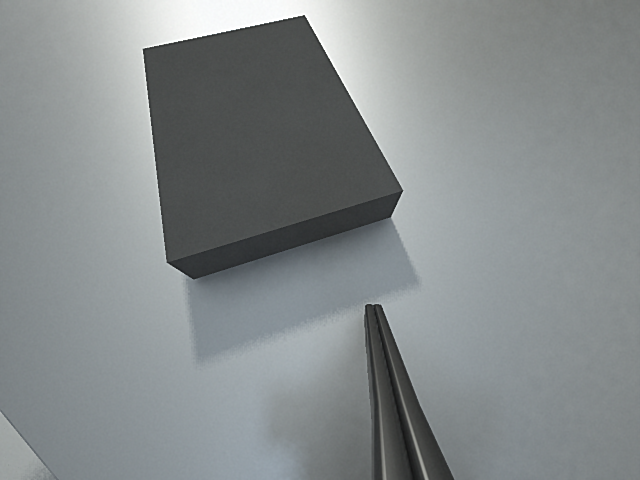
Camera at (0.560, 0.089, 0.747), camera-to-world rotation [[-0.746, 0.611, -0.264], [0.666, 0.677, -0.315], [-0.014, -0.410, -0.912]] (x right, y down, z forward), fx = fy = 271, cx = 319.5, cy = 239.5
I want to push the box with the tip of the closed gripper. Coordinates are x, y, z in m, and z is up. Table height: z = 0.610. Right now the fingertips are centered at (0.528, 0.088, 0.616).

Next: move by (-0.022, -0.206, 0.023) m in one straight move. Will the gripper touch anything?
Yes.
